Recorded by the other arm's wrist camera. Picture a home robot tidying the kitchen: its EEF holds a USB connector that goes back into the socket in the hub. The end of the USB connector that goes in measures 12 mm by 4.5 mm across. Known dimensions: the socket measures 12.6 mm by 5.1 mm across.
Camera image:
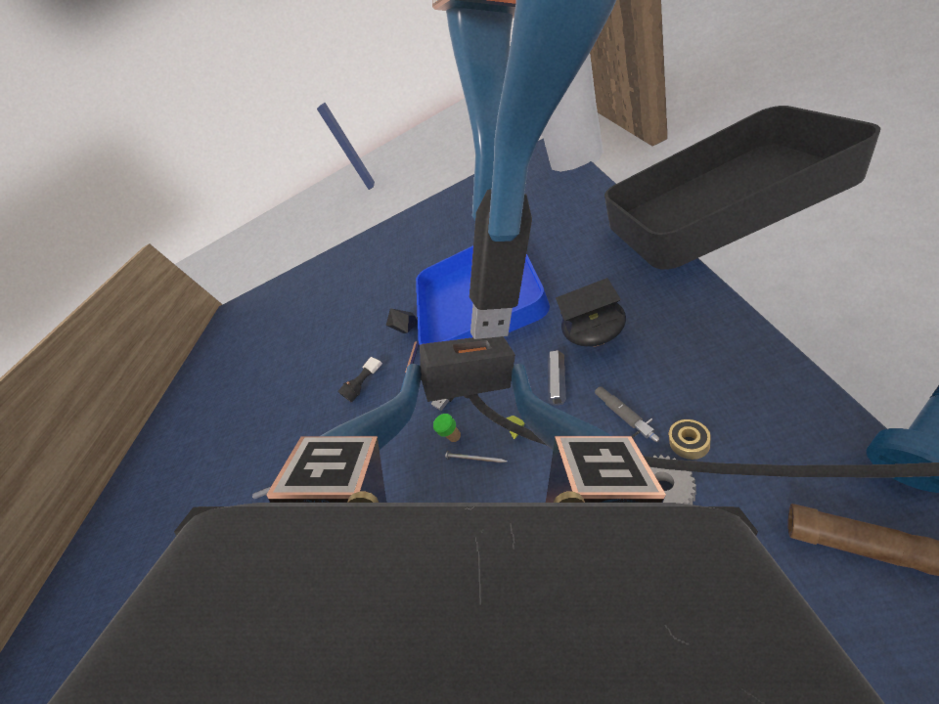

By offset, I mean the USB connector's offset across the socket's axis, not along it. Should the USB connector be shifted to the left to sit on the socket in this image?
Yes

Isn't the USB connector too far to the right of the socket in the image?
Yes

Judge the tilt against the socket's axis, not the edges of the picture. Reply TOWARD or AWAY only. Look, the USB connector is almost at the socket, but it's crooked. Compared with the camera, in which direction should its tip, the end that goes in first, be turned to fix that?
AWAY

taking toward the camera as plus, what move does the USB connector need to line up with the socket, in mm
+2.4 mm

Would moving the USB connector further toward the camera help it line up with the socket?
Yes
